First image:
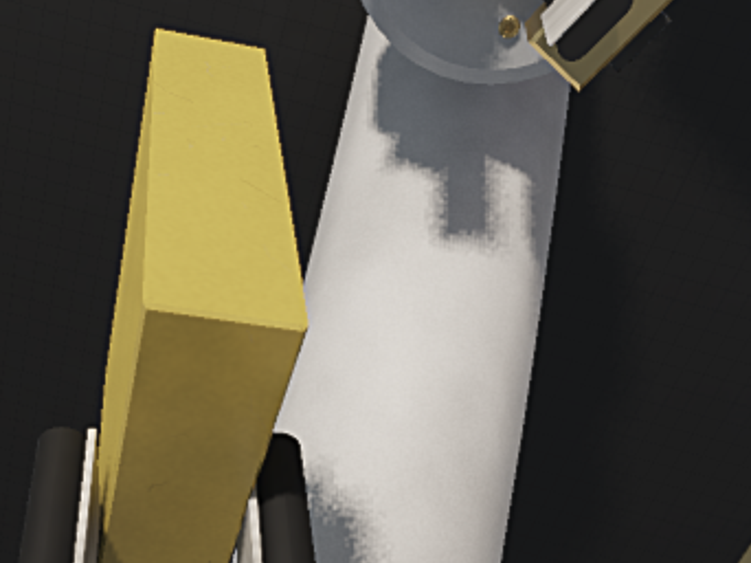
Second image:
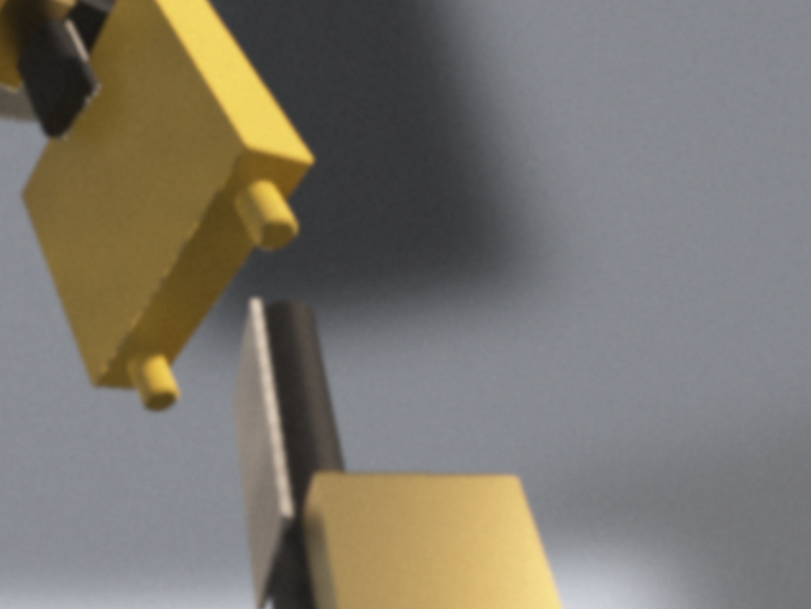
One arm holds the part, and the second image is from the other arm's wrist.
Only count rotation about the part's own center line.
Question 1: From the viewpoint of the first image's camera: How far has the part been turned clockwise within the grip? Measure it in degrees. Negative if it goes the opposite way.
8.1

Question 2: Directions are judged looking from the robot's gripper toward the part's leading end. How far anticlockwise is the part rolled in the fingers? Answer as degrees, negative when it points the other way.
-8.1

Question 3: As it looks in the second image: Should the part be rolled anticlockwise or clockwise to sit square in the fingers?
clockwise

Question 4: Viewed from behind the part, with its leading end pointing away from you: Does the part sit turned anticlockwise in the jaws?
no
